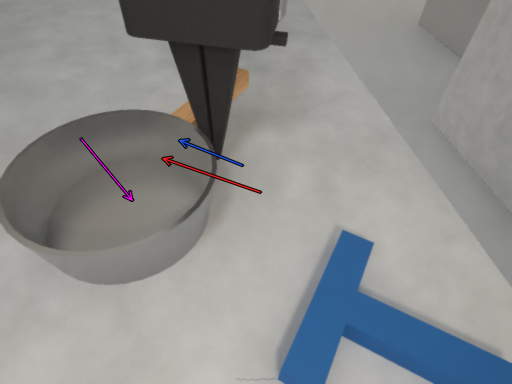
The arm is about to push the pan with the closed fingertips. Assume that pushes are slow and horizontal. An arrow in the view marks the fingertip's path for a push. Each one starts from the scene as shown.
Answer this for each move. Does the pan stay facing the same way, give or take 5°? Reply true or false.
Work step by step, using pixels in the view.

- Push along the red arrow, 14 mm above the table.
Center of mass: (131, 191)
Path: (260, 192) to (163, 158)
Looking along the push, its line passes 45 mm right of the center of mass.
Pushing on the right turns it counterclockwise.
Answer: false

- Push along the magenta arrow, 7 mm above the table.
Center of mass: (131, 191)
Path: (81, 139) to (132, 200)
Looking along the push, its line passes 1 mm right of the center of mass.
That leaves almost no lever to turn it.
Answer: true
